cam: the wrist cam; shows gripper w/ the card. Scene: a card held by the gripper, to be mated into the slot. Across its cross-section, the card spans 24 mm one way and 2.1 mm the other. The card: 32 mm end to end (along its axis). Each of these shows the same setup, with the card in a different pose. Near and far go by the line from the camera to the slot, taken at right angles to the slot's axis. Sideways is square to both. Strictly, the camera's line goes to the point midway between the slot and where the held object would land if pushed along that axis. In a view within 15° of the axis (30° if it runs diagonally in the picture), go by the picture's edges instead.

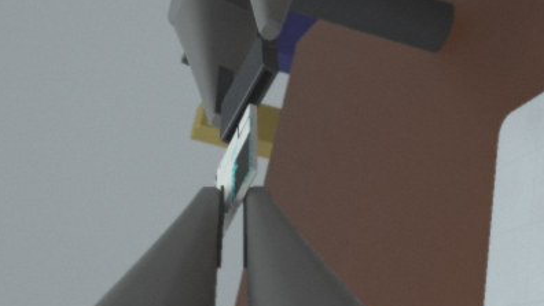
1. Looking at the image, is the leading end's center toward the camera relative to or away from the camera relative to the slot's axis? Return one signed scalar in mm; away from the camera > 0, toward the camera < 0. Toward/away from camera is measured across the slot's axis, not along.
6.5

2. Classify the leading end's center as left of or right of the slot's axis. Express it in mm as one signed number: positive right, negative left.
-3.6

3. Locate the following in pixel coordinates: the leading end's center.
(235,140)

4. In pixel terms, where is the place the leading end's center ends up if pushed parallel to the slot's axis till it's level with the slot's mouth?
(235,127)

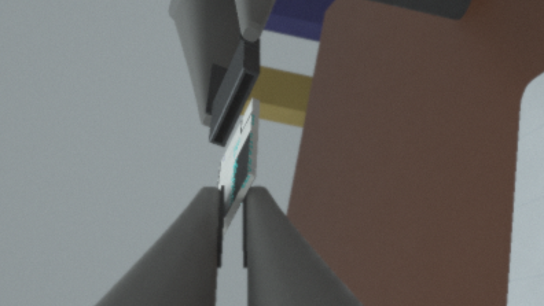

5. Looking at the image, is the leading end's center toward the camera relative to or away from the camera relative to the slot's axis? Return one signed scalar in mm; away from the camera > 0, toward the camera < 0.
0.2

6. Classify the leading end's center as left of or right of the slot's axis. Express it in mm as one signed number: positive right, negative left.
2.0

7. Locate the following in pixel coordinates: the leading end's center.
(239,132)

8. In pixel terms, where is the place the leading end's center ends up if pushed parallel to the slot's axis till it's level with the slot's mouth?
(240,110)

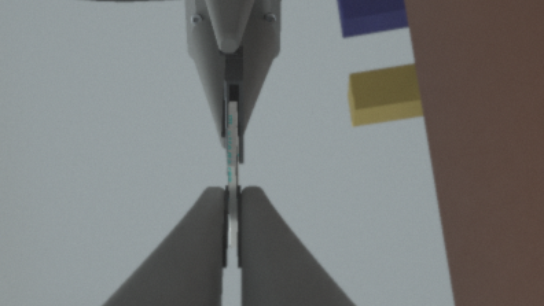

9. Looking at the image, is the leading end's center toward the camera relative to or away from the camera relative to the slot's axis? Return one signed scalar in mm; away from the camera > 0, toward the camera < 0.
2.2

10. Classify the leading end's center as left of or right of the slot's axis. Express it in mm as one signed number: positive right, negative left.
0.0

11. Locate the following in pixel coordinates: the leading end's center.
(234,140)

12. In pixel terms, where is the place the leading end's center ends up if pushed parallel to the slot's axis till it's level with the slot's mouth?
(234,131)

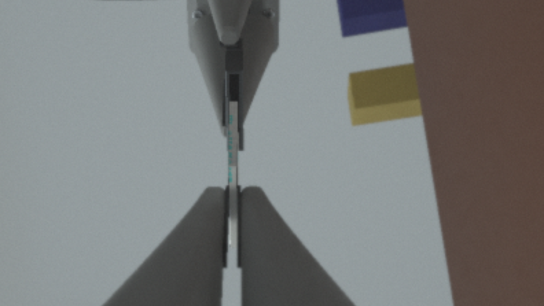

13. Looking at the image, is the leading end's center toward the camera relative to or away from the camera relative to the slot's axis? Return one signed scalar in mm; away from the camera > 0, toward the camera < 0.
0.0

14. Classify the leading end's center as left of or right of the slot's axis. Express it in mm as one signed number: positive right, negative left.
0.0

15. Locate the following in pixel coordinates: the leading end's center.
(234,140)

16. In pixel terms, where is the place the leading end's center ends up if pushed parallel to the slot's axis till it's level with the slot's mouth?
(234,112)

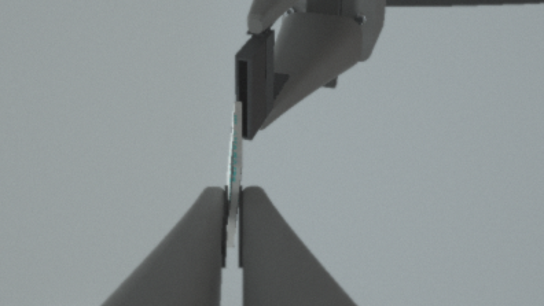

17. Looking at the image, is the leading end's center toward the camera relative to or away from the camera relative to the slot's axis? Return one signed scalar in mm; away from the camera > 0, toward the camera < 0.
2.0

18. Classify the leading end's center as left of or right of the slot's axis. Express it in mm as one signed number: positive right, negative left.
4.7

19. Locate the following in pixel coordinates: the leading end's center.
(234,140)

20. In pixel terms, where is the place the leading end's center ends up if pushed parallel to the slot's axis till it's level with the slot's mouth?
(252,113)

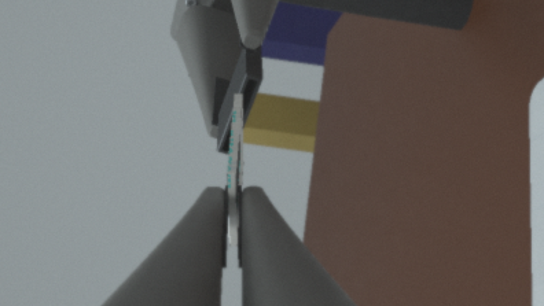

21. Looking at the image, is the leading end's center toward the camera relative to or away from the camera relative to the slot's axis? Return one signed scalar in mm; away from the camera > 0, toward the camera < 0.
-2.0

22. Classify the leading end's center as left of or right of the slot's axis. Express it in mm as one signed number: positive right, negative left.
0.0

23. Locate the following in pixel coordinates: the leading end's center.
(239,130)

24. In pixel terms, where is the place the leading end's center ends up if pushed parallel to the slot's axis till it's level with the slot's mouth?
(239,110)

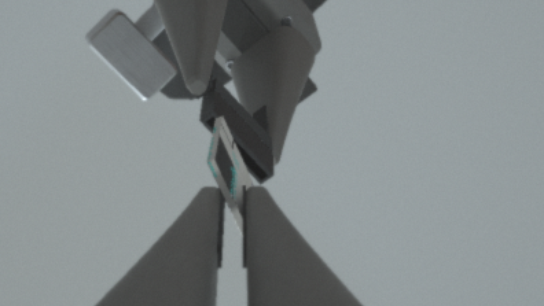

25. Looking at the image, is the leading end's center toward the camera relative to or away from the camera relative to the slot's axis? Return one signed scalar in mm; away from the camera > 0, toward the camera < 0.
-0.1

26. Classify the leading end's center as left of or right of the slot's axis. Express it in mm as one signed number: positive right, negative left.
-0.3

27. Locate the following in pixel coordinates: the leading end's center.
(236,155)

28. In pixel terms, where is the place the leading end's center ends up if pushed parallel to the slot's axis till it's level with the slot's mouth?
(236,149)

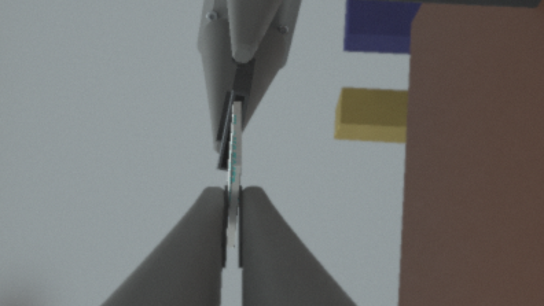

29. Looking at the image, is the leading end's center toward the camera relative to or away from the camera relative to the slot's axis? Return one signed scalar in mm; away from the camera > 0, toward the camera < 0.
-2.1

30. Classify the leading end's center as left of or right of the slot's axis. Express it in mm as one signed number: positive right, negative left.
0.8

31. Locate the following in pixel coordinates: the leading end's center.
(234,140)

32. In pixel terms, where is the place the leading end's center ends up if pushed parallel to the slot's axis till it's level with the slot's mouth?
(236,127)
